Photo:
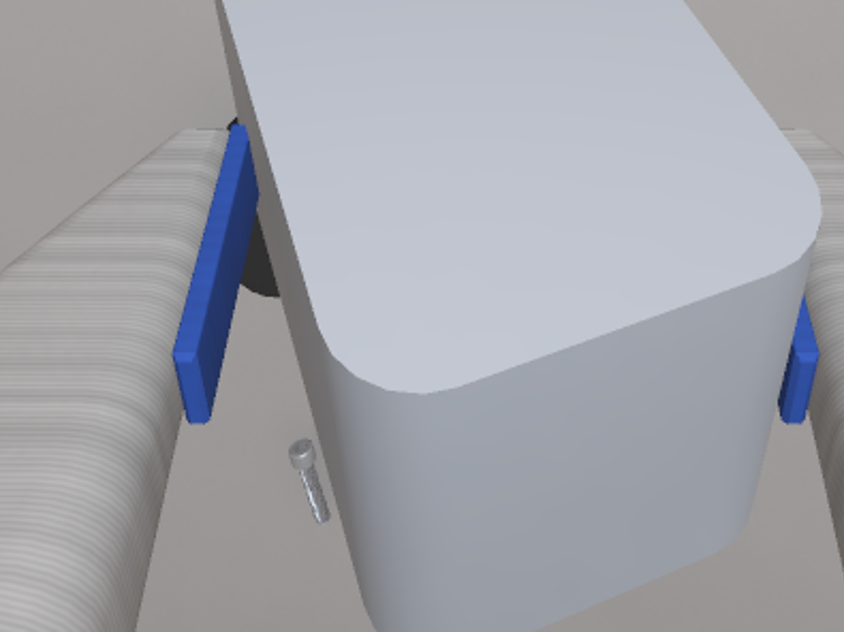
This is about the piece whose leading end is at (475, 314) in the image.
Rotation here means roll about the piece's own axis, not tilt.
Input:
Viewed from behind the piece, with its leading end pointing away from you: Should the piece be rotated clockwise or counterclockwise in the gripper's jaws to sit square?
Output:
Clockwise
